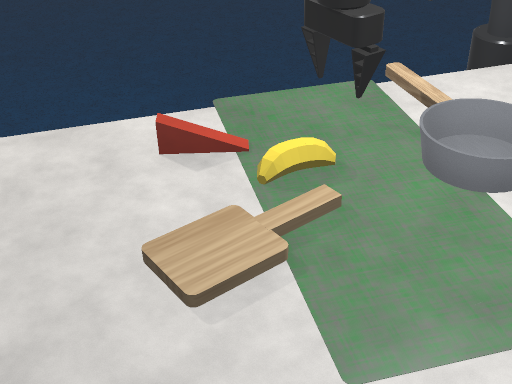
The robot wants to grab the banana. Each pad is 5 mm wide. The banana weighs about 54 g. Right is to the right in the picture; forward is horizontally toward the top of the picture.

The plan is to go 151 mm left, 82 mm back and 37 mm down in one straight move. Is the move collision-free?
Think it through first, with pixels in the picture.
Path of the gripper's tip: (338, 87) to (212, 150)
Height above the table: 49 mm to 12 mm
After 153 mm, a finger hits the wedge at (211, 128).
Answer: No.
